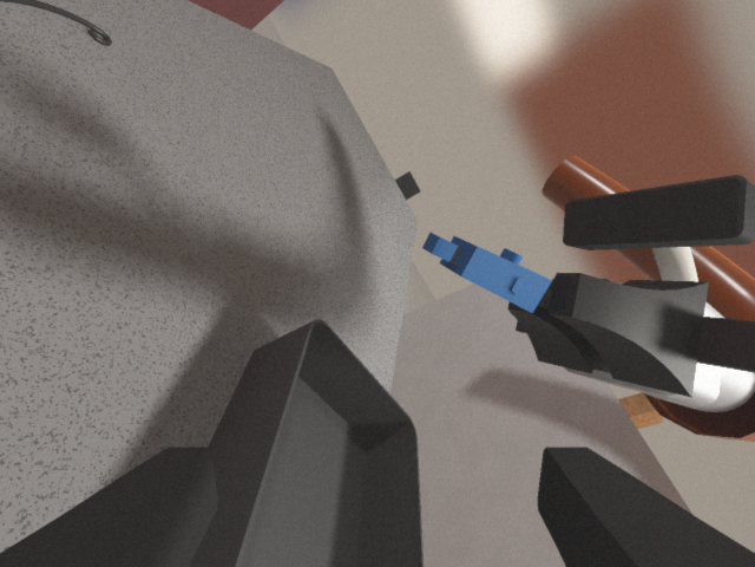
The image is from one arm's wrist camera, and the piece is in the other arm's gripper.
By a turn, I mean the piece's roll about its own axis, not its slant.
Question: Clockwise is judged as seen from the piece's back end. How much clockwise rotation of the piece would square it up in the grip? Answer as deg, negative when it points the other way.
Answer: +21.7

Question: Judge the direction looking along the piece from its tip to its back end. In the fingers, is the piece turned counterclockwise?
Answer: No

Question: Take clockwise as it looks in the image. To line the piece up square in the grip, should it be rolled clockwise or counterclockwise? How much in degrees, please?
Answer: 21.7° counterclockwise

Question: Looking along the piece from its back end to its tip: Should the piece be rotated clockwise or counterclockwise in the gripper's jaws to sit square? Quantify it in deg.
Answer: 21.7° clockwise
